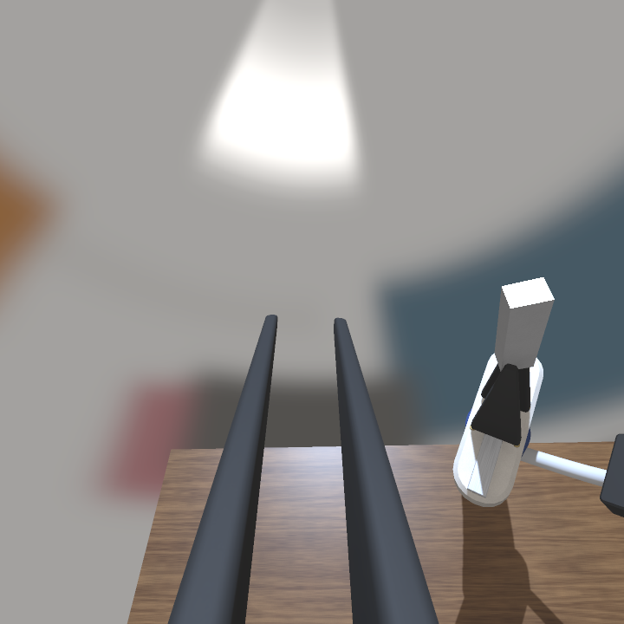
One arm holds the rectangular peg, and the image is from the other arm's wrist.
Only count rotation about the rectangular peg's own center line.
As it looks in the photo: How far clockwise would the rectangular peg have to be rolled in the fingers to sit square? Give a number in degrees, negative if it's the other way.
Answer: 31
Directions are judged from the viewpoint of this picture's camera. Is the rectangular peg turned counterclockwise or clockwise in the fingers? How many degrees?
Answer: counterclockwise, 31°
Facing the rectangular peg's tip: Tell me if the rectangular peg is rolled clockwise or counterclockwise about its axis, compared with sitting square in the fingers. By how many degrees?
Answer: counterclockwise, 31°
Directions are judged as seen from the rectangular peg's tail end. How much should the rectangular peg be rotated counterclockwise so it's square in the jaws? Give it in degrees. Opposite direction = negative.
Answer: 31
